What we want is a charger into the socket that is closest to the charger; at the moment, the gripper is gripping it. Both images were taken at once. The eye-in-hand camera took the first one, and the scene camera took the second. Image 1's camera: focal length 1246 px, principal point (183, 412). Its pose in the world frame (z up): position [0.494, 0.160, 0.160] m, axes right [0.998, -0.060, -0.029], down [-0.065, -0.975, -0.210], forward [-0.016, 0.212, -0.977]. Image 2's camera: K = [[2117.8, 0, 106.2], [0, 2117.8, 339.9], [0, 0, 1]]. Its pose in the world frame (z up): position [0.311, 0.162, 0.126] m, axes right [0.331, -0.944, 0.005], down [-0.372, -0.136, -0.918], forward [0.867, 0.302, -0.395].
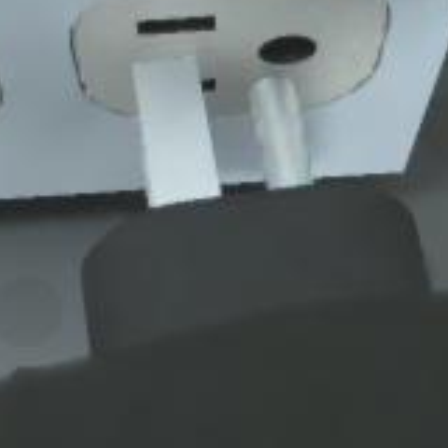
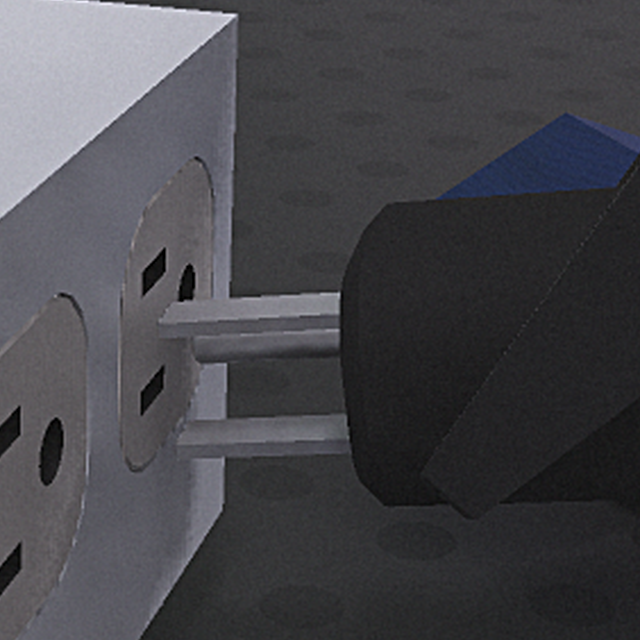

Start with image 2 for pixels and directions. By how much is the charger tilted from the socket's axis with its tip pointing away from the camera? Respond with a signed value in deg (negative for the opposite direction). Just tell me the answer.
-0.8
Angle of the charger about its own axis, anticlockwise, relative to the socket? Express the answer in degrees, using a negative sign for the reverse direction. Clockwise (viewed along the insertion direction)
-1.5
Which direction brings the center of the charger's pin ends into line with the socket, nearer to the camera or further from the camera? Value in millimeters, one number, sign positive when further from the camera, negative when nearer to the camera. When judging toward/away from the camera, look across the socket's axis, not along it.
-0.3
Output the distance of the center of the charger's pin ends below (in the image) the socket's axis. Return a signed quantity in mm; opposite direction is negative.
+4.7
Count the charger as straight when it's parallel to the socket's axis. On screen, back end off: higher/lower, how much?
Higher, 10.8°
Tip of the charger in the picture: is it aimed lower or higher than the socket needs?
lower
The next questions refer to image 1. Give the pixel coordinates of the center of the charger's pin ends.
(214, 94)
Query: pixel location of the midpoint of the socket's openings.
(229, 54)
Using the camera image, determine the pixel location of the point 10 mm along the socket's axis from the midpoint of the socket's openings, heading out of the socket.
(236, 146)
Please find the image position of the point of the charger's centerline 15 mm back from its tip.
(237, 218)
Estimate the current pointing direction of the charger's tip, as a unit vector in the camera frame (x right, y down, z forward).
[-0.14, -0.92, 0.37]
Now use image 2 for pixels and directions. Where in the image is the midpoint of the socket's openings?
(169, 313)
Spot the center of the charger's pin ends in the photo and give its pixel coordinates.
(182, 361)
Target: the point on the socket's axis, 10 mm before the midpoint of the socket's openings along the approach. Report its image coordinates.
(264, 326)
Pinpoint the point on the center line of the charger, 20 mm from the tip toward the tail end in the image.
(380, 352)
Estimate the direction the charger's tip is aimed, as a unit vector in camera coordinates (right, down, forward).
[-0.96, 0.05, 0.29]
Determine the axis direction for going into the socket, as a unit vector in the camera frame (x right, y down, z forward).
[-0.94, -0.14, 0.30]
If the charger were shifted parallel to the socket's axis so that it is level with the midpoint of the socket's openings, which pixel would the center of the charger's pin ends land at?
(163, 359)
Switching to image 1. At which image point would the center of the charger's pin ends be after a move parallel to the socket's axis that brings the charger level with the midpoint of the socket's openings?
(213, 76)
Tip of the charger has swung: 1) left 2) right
1
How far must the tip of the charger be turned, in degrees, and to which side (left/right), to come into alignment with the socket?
5.4 degrees, right
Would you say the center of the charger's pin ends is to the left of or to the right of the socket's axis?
Left
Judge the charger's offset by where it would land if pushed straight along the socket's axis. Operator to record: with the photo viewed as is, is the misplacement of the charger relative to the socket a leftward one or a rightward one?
Leftward
